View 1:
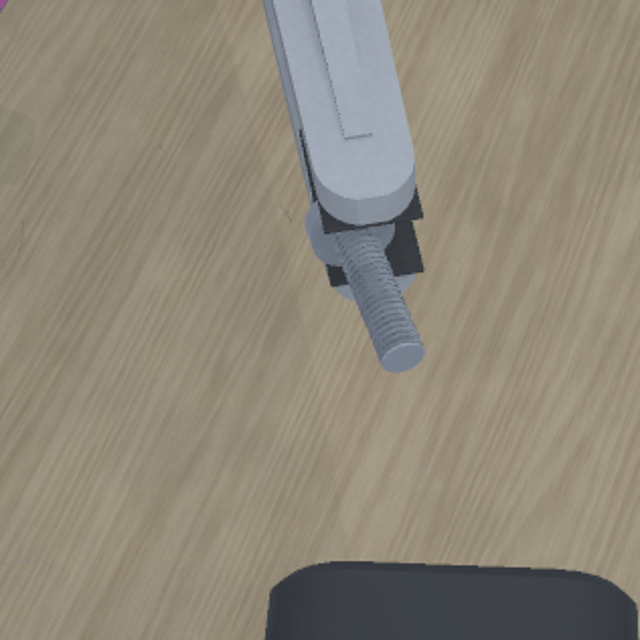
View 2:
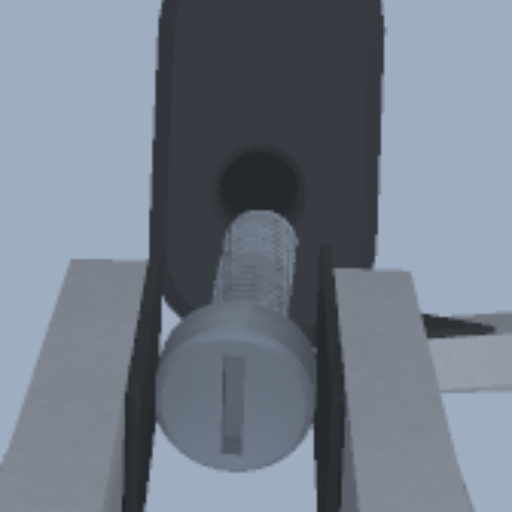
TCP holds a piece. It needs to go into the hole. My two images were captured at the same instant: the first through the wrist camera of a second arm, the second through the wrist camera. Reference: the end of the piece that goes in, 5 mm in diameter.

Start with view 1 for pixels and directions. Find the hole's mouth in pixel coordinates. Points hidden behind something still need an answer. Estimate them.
(405, 596)
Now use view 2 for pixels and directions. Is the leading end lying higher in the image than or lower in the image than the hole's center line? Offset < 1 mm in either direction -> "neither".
lower
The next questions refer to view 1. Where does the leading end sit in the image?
(403, 358)
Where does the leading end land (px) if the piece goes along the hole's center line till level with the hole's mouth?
(387, 594)
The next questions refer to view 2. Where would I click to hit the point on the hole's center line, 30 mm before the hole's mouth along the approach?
(257, 220)
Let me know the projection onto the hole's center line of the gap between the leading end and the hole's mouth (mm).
26 mm
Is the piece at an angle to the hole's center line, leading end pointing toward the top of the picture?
yes
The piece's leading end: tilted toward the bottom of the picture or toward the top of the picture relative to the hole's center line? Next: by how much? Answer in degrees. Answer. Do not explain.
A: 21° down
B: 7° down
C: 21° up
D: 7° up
C
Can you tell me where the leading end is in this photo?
(261, 241)
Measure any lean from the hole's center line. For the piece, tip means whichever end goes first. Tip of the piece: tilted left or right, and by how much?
Right by 4°
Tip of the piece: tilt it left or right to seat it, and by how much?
Left by 4°
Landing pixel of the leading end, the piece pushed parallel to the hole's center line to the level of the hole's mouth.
(261, 213)
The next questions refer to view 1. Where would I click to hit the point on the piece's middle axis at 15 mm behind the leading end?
(360, 253)
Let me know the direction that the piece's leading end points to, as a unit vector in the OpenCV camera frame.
[0.34, 0.80, -0.49]
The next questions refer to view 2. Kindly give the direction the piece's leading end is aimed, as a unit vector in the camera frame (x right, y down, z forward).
[0.07, -0.31, 0.95]
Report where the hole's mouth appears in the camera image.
(258, 192)
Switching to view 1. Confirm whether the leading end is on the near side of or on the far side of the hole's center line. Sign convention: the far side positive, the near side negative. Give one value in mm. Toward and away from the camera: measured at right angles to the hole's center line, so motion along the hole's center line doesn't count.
0
